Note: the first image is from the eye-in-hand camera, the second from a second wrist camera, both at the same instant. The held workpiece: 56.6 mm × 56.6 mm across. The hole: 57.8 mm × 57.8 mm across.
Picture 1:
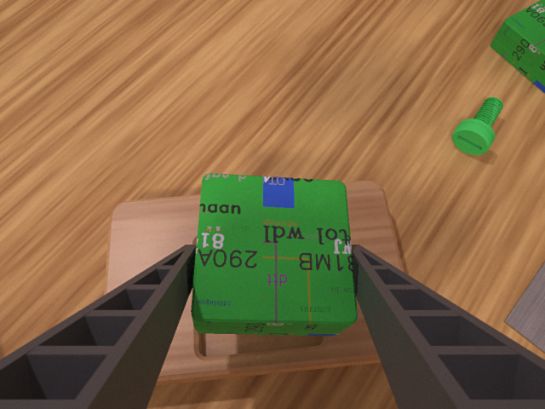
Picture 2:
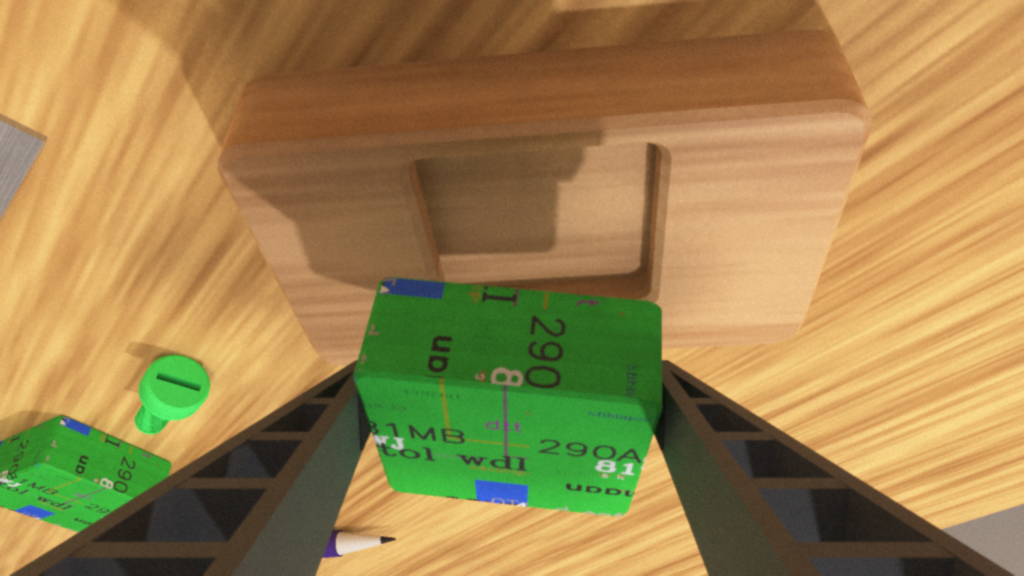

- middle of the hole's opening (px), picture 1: [257, 287]
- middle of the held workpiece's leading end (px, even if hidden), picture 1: [269, 263]
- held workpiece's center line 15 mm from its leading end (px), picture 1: [273, 250]
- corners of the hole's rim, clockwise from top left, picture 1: [195, 237], [309, 227], [325, 344], [198, 357]
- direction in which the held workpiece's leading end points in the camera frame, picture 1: [-0.12, 0.45, 0.89]
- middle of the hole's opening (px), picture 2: [540, 242]
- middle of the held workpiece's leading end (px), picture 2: [518, 361]
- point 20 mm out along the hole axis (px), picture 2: [542, 306]
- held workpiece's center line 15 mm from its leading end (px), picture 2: [510, 421]
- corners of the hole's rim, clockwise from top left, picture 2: [404, 166], [663, 147], [651, 304], [446, 315]
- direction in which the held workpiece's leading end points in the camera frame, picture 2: [0.12, -0.80, 0.59]
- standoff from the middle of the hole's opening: 35 mm
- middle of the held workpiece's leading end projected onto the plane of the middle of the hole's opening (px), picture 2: [517, 244]
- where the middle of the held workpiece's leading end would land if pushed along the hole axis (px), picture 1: [269, 285]
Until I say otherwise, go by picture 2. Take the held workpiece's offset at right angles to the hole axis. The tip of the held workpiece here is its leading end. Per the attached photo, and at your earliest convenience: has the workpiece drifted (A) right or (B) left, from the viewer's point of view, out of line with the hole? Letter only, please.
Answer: B
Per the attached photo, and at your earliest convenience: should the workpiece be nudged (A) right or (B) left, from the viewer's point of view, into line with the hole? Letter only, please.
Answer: A
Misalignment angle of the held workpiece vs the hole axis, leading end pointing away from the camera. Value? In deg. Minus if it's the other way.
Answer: -1
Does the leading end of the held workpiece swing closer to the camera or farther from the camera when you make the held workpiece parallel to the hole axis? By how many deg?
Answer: 1° farther
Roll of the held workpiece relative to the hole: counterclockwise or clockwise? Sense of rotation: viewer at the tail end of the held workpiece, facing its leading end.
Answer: clockwise
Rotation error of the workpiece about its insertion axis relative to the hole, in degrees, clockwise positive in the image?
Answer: +5
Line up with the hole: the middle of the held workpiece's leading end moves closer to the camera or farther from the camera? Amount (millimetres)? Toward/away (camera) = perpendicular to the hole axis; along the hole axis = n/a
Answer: 1 mm closer
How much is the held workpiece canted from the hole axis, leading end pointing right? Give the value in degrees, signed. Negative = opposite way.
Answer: +7
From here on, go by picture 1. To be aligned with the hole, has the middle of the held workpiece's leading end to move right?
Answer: no
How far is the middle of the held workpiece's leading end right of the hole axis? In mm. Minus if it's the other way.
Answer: +6
